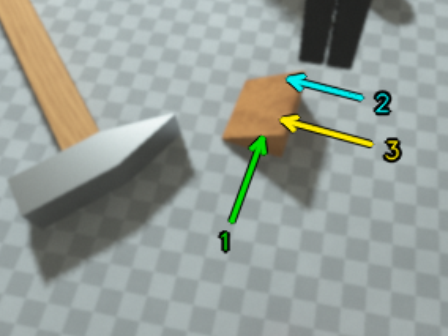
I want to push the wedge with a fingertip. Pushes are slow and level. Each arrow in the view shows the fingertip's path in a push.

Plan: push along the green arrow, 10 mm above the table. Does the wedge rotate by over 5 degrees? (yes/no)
no
